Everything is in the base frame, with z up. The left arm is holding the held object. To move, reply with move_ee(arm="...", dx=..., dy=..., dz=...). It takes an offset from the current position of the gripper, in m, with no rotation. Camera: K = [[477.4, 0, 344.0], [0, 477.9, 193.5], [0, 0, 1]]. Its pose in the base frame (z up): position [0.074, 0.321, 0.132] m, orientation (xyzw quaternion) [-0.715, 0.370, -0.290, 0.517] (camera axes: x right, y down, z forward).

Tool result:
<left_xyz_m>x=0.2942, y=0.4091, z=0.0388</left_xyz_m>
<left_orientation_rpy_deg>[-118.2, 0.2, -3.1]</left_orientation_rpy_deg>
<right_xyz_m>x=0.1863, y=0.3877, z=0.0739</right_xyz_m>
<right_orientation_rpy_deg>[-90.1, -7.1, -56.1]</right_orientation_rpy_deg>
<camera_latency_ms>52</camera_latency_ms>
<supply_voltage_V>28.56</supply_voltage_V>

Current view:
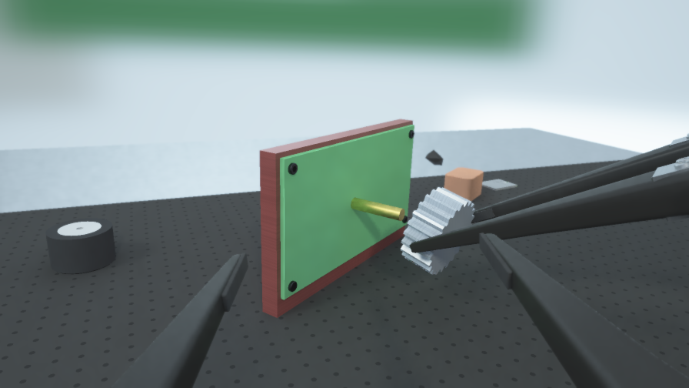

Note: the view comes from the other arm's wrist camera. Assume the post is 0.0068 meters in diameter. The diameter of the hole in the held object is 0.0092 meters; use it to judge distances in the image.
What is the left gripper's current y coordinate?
0.4091 m
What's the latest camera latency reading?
52 ms
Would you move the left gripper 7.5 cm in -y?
move_ee(arm="left", dx=0.0000, dy=-0.0750, dz=0.0000)
